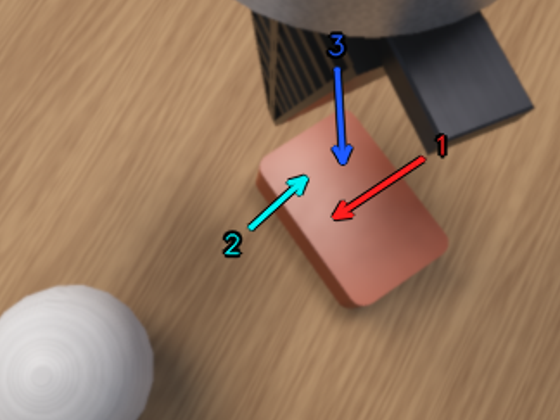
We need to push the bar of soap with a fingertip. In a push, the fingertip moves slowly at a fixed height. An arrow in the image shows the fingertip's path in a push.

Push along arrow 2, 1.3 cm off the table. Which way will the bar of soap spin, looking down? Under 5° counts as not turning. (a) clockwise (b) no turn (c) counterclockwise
a
